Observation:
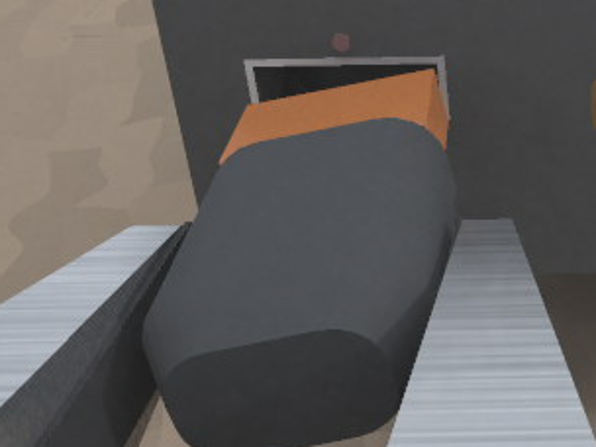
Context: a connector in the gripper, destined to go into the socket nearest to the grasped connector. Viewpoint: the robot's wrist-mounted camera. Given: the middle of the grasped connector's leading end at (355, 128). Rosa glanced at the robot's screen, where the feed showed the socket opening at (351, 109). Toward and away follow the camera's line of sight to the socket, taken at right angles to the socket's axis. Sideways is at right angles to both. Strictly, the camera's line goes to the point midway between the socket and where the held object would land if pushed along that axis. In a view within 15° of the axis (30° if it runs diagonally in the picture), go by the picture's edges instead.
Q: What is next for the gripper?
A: Swing the connector's back end 4° left and 2° away from the camera, pivoting on its leading end. Twist it 9° clockwise, as seen from its back end. Shift the connector 1.3 mm left and 1.8 mm away from the camera. Then guide it straight in.
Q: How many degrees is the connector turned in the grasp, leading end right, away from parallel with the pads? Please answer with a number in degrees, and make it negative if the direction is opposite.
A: -5
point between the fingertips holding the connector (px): (330, 257)
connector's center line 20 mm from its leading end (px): (327, 229)
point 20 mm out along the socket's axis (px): (307, 200)
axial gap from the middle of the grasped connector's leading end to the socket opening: 6.8 mm
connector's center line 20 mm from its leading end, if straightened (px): (309, 230)
